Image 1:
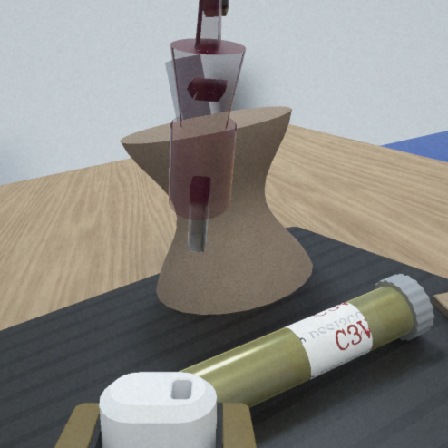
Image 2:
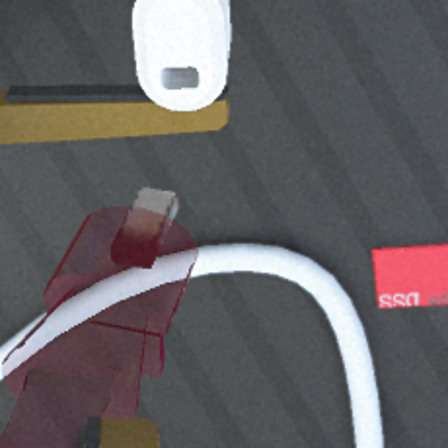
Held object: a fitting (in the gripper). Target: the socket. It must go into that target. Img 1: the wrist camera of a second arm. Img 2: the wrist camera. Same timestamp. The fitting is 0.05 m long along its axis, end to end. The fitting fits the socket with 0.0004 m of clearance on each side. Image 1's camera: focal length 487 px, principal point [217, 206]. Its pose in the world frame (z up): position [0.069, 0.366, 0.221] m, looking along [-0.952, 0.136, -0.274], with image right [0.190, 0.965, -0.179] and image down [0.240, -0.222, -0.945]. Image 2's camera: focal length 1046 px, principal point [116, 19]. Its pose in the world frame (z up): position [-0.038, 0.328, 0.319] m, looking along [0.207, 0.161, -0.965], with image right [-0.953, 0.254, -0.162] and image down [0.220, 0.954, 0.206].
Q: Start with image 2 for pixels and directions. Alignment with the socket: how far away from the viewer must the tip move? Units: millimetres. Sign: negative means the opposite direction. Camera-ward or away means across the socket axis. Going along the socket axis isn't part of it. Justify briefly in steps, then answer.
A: Image 2: tip at [159, 199], socket at [179, 78]
Image 1: tip at [197, 244], socket at [181, 388]
Let g be the gap along the axis, d the offset away from image 2's camera, and s the offset to the right in image 2
s ≈ 0.6 mm
In image 2 it looks 15.8 mm out along the axis: 0.44 g + 0.9 d = 15.8
In image 1 it looks 23.2 mm out along the axis: 0.8 g - 0.2 d + 0.56 s = 23.2
Solving: g = 29.4 mm, d = 3.2 mm
So: -3.2
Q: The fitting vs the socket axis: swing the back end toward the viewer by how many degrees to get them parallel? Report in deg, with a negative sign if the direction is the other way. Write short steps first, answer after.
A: Tip at [159, 199]
30 mm back along its center line: [78, 364]
If it were straight, that would be at [127, 354]
The difference has a component of 25.1 px away from the viewer
At about 7.56 px/mm, that's 25.1 / 7.56 = 3.3 mm
Its back end leans asin(3.3 / 30) = 6° that way, so its tip points toward the viewer
So: 6
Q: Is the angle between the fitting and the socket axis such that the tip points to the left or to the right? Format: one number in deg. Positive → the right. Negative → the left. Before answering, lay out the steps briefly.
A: Tip at [159, 199]
30 mm back along its center line: [78, 364]
If it were straight, that would be at [127, 354]
The difference has a component of 45.8 px to the left
At about 9.6 px/mm, that's 45.8 / 9.6 = 4.8 mm
Its back end leans asin(4.8 / 30) = 9° that way, so its tip points to the right
So: 9
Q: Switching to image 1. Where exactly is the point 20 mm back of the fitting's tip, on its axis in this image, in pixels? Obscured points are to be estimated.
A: [203, 134]
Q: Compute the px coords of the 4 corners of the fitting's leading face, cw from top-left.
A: [190, 236], [207, 238], [204, 253], [186, 251]
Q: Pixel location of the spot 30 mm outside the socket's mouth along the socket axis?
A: [178, 239]
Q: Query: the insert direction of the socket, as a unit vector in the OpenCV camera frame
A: [0.00, 0.96, 0.28]
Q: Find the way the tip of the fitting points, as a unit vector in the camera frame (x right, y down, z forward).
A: [-0.07, 0.89, 0.45]
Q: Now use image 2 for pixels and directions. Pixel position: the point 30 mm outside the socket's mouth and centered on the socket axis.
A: [158, 179]
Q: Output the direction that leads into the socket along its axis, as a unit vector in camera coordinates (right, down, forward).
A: [0.15, -0.38, 0.91]
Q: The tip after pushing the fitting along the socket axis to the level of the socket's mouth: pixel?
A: [179, 98]
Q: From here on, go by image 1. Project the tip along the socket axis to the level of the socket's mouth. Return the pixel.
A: [199, 389]
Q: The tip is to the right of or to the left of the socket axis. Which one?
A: Right
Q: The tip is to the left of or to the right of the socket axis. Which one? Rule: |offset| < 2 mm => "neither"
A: Right
